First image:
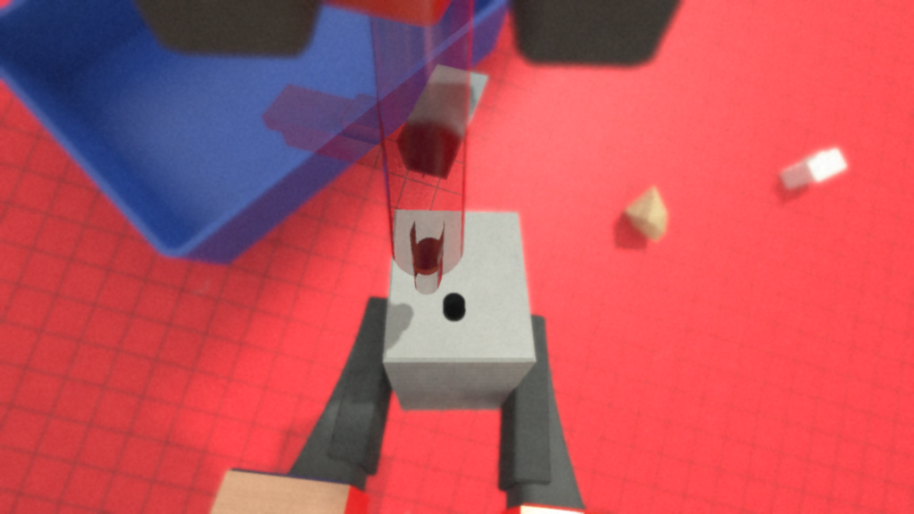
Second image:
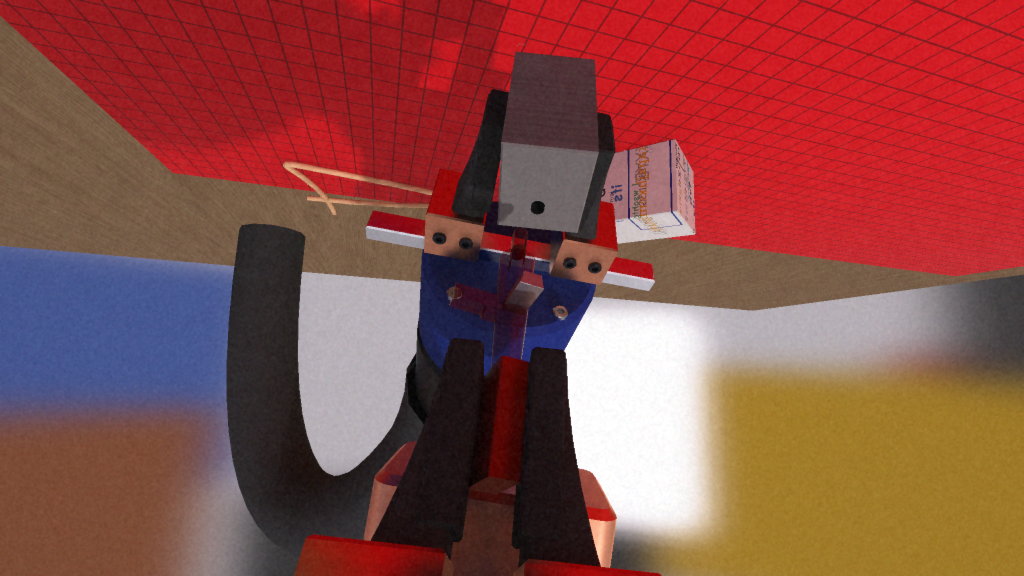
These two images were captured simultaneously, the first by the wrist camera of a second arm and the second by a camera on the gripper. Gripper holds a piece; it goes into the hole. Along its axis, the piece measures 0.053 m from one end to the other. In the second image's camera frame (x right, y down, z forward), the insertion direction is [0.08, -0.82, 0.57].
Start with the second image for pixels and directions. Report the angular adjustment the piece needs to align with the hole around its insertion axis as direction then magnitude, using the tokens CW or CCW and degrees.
CCW 18
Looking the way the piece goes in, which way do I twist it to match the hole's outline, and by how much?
Counterclockwise, 18°
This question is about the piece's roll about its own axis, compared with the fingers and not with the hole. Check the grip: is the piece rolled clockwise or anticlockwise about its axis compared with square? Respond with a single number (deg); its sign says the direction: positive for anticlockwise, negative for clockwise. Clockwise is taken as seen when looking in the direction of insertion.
-18
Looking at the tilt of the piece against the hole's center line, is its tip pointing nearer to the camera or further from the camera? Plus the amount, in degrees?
0°
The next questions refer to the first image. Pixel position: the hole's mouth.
x=454, y=306
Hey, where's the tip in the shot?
x=428, y=279
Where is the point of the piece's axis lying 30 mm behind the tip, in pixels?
x=421, y=31
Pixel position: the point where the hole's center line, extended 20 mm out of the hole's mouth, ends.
x=464, y=223
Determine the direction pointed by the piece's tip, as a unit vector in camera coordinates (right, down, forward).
[-0.05, 0.52, 0.86]
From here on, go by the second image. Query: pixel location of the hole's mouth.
x=537, y=207
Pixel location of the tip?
x=520, y=233
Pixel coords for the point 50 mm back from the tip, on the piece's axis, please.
x=494, y=464
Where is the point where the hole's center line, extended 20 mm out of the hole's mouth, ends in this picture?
x=532, y=275
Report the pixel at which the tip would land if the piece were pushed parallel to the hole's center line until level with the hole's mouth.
x=522, y=206
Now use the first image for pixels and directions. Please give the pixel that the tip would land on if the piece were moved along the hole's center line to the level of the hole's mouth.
x=429, y=307
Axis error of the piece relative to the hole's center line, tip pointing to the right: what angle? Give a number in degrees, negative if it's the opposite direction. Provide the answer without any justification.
0
